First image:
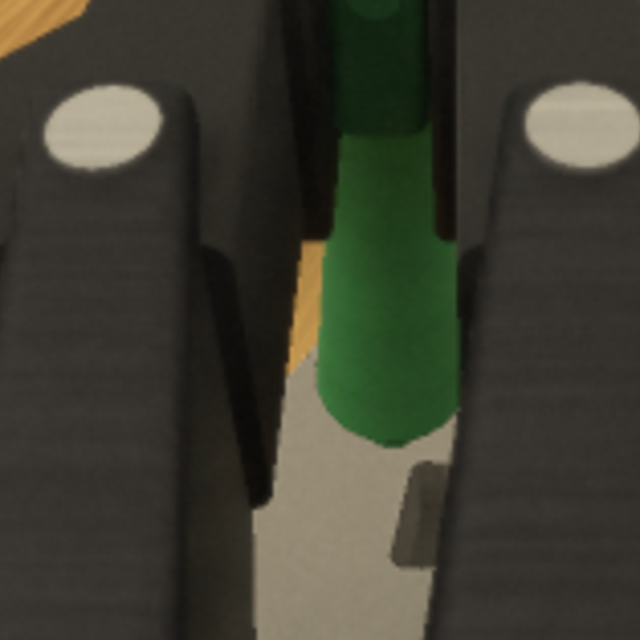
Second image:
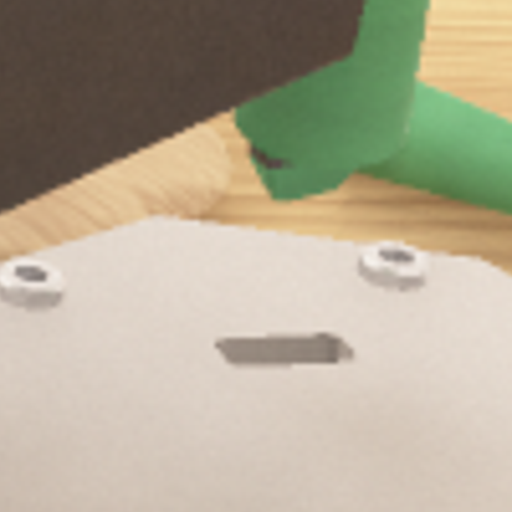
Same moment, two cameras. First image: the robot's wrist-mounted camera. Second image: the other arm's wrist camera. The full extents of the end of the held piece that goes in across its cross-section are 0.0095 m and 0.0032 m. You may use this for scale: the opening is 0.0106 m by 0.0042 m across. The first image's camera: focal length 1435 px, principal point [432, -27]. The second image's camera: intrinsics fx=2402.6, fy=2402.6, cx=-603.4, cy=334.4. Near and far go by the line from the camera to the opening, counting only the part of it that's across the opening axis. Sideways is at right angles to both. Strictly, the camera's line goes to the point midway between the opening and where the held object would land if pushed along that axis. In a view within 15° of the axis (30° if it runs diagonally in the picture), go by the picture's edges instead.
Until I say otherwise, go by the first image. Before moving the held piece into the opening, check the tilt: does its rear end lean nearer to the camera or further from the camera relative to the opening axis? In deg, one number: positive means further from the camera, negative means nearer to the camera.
-7
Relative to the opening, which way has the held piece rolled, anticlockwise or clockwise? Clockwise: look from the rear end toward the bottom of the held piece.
Anticlockwise
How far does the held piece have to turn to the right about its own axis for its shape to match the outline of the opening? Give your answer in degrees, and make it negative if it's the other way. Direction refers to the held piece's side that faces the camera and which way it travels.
-10
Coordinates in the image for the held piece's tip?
[394, 420]
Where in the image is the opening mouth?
[424, 513]
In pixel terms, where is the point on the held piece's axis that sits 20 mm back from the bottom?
[390, 254]
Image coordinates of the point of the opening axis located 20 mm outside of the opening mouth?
[388, 352]
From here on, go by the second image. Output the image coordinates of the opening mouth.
[285, 350]
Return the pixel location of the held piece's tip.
[302, 190]
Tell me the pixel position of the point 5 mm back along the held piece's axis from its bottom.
[315, 136]
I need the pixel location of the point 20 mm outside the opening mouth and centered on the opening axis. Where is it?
[340, 118]
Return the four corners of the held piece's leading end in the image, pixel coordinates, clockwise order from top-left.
[265, 191], [326, 177], [339, 190], [278, 204]
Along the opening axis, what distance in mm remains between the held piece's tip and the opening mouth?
14.0 mm
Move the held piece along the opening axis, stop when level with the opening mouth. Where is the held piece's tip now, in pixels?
[265, 350]
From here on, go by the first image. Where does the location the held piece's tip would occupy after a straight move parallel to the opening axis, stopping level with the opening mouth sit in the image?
[419, 529]
